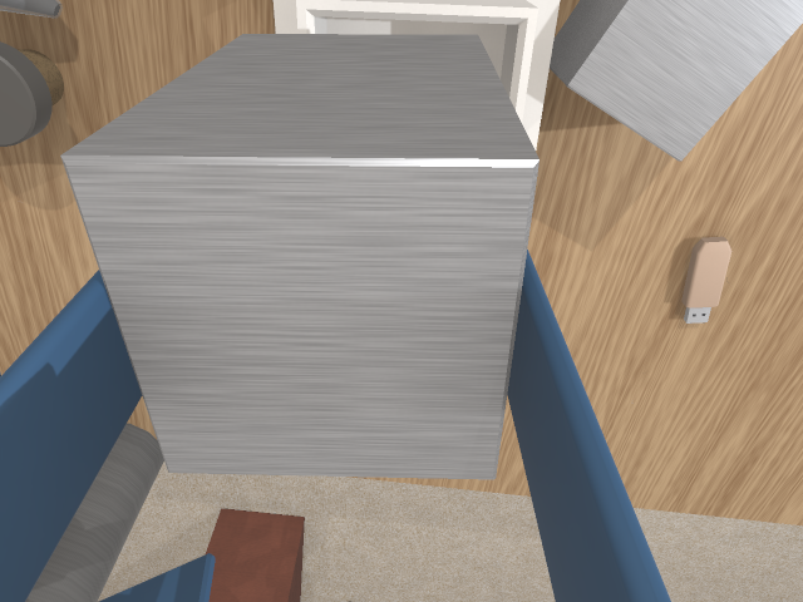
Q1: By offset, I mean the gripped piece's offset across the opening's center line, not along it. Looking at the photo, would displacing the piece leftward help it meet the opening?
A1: No
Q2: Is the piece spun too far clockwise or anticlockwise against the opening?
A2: anticlockwise
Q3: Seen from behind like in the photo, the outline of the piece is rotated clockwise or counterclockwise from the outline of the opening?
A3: counterclockwise
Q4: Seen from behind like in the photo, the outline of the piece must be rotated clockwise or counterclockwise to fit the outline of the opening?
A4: clockwise
